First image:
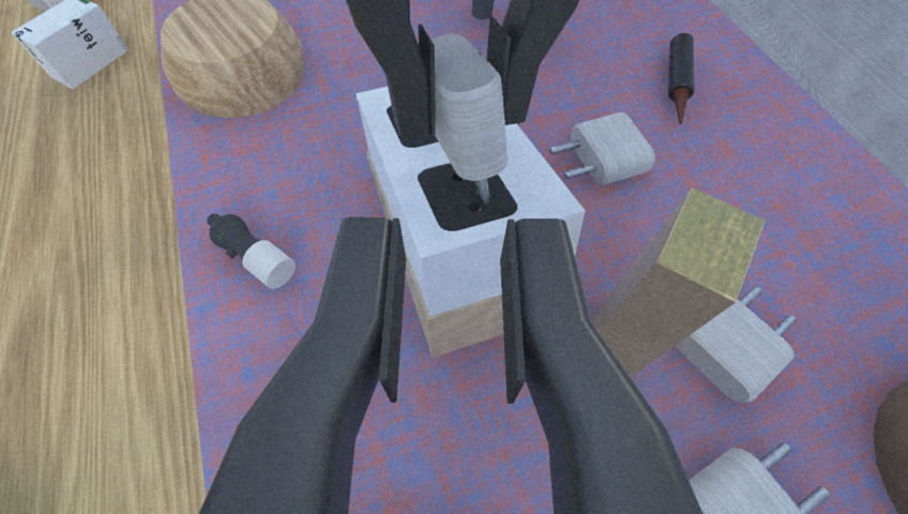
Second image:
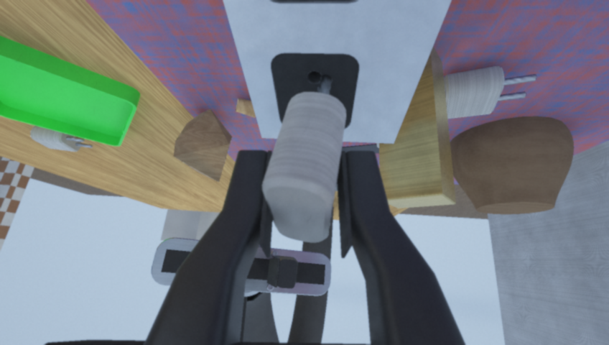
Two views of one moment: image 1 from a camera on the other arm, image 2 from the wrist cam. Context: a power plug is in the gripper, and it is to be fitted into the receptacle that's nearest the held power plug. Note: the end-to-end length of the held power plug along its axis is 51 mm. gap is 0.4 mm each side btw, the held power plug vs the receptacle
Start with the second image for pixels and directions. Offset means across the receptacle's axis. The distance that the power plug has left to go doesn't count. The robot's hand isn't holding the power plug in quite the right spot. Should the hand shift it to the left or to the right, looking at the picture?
It should shift it to the left.
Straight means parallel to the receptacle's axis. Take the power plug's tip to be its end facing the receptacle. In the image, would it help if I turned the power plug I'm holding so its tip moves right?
No
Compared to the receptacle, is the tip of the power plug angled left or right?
Right.
